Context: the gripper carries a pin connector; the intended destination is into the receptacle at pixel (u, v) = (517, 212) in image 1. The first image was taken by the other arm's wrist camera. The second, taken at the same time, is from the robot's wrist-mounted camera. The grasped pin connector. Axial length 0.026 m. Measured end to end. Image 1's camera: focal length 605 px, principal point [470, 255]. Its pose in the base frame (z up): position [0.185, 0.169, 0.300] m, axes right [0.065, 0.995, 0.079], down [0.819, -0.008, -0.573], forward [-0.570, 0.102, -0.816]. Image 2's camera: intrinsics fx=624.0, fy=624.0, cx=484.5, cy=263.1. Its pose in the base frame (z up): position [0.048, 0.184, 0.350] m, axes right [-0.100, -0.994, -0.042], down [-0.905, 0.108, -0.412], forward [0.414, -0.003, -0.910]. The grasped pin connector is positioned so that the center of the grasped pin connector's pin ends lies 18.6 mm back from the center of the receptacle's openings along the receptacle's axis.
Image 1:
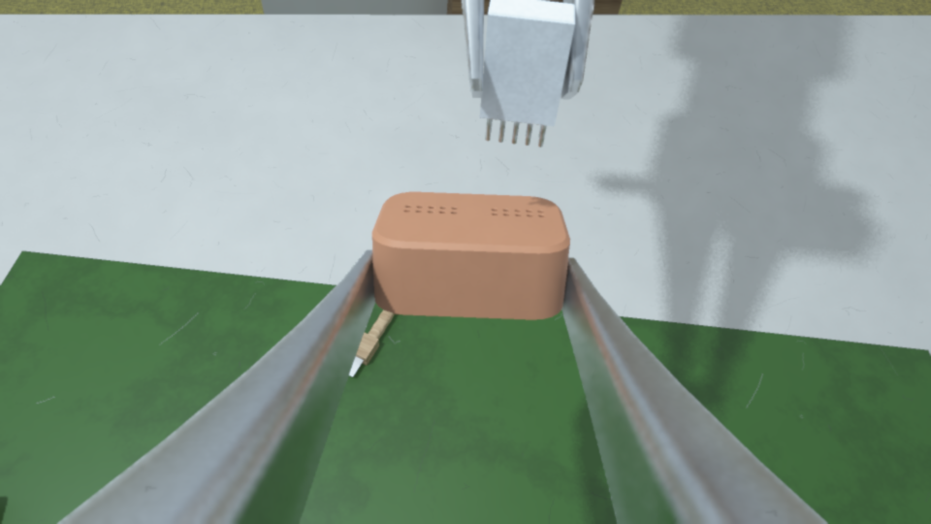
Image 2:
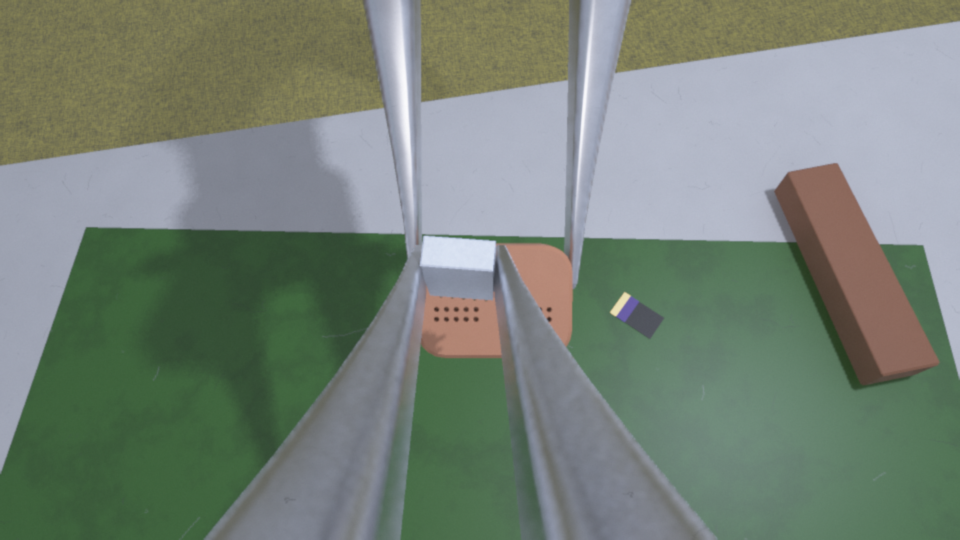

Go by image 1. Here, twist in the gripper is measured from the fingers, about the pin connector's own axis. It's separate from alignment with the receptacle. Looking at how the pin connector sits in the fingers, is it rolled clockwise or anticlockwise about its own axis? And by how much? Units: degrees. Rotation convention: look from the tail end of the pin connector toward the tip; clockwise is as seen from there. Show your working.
Across its tip, its midline runs from [485, 134] to [543, 141]
Square in the fingers, that would run from [485, 136] to [543, 139]
So it's rolled about 6° clockwise
=> clockwise, 6 deg

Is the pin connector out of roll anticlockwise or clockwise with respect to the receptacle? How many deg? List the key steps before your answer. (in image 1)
Across its tip, its midline runs from [485, 134] to [543, 141]
Matched to the receptacle, that would run from [485, 136] to [543, 140]
So it's rolled about 5° clockwise
=> clockwise, 5 deg

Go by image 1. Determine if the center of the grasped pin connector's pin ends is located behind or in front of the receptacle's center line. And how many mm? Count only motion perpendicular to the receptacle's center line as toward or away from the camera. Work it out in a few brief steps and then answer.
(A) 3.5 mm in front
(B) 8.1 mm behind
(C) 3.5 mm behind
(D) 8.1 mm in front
Tip at [514, 138], receptacle at [517, 212]
Gap along the axis ≈ 18.6 mm
Pushed straight in, it lands at [508, 226]
Its miss has a component of 14.8 px toward the viewer
Scale that way ≈ 1.83 px/mm
Offset = 14.8 / 1.83 = 8.1 mm
=> D

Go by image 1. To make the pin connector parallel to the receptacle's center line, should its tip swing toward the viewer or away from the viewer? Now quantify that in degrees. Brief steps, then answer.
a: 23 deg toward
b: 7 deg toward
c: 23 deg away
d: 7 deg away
If it were straight, the pin connector would be seen about 75° from end-on
It's seen about 52° from end-on
Its tail end leans 75 - 52 = 23° toward the viewer, so its tip points away from the viewer
=> a

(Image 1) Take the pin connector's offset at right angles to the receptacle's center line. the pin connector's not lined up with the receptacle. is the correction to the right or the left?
to the right

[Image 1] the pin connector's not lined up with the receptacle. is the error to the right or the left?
to the left

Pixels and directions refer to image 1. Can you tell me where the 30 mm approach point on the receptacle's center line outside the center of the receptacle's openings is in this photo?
[528, 70]

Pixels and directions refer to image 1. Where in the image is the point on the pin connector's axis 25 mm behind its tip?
[531, 14]

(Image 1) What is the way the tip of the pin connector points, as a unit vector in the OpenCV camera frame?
[-0.06, 0.65, 0.76]

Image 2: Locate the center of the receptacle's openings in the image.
[456, 314]

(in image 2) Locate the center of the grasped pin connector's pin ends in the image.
[464, 292]

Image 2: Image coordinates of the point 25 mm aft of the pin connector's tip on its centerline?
[457, 255]

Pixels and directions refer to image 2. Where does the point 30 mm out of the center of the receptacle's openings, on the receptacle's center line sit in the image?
[451, 336]

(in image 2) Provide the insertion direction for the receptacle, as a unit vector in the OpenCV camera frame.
[-0.01, -0.07, 1.00]

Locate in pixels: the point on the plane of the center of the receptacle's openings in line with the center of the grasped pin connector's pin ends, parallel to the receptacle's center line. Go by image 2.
[465, 284]
